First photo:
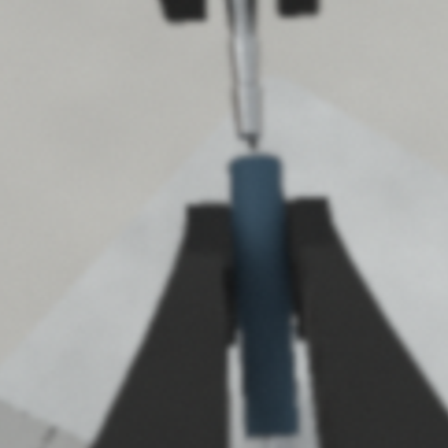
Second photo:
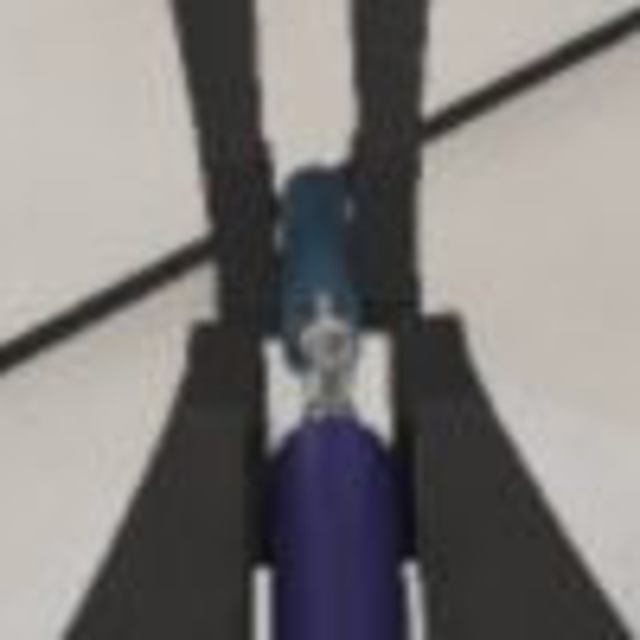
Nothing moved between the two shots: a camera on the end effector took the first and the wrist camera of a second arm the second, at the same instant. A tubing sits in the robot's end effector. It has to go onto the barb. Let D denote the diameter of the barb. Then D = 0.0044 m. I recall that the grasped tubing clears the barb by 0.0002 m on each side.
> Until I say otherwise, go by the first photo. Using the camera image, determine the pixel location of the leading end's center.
(255,160)
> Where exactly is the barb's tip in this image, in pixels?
(249,136)
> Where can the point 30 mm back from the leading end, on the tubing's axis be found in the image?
(269,388)
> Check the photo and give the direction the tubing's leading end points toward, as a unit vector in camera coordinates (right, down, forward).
[-0.08, -0.98, 0.19]
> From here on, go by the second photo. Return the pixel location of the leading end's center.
(321,350)
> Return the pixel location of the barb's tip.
(324,311)
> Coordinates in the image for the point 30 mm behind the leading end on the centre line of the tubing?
(315,218)
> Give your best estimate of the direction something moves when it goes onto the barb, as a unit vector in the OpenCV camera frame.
[0.08, 0.47, -0.88]
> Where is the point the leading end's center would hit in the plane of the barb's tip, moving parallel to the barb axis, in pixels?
(321,360)
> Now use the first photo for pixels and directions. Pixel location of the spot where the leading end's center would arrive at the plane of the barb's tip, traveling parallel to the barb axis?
(254,146)
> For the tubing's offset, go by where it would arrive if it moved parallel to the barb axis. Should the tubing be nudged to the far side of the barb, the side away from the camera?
No
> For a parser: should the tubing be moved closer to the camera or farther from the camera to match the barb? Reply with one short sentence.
It should be moved closer to the camera.
